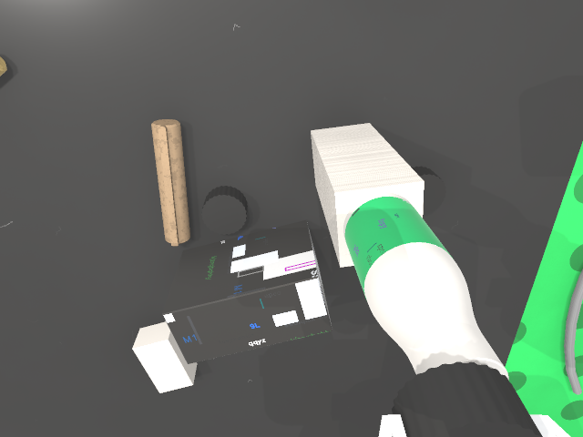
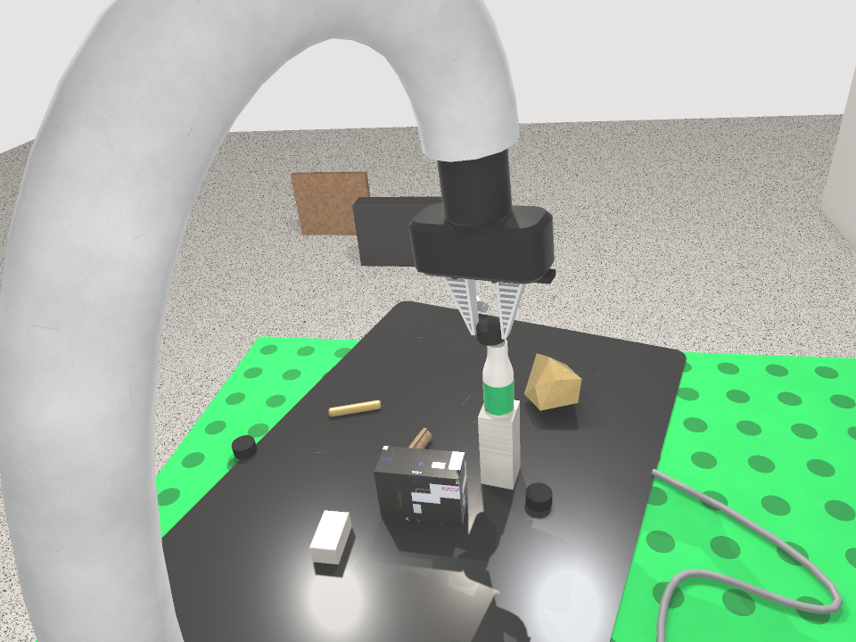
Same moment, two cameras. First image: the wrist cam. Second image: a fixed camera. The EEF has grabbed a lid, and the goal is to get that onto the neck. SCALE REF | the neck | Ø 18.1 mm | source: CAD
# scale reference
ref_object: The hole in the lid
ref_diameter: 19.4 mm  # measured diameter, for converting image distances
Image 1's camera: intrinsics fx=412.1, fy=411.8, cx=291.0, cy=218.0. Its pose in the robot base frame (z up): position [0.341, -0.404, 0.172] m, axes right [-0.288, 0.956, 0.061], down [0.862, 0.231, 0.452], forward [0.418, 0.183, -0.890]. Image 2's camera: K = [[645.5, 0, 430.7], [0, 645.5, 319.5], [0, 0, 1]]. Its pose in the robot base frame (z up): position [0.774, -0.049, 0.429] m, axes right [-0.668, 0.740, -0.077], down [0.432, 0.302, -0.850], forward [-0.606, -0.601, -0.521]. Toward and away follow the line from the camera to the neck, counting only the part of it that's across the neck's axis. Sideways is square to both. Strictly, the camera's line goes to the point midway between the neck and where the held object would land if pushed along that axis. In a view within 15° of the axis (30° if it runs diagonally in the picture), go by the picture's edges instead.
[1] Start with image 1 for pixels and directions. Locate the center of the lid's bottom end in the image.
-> [452, 405]
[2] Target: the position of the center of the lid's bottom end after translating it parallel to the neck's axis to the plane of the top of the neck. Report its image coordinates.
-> [445, 391]
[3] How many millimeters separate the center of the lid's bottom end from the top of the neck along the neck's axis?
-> 3.6 mm
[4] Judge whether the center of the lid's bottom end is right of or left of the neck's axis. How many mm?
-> 4.5 mm left
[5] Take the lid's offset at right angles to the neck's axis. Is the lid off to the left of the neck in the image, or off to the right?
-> It's off to the left.
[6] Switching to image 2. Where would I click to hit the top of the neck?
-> [497, 342]
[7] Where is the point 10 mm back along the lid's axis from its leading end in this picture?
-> [490, 328]
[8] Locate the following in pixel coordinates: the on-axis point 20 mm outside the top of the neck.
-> [496, 323]
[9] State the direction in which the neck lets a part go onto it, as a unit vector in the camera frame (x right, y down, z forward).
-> [0.08, 0.85, 0.52]
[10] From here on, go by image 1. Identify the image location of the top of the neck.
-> [468, 389]
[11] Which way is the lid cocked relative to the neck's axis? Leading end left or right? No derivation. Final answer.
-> Right
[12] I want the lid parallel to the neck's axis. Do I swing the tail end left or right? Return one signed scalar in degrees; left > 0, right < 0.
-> -3.1
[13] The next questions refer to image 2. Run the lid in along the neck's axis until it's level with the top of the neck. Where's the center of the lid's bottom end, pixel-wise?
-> [491, 341]
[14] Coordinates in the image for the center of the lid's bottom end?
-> [491, 338]
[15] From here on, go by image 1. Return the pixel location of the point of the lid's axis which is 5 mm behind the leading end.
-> [461, 427]
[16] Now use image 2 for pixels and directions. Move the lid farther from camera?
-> No
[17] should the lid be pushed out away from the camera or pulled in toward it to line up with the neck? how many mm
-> pulled in toward the camera, 1.6 mm
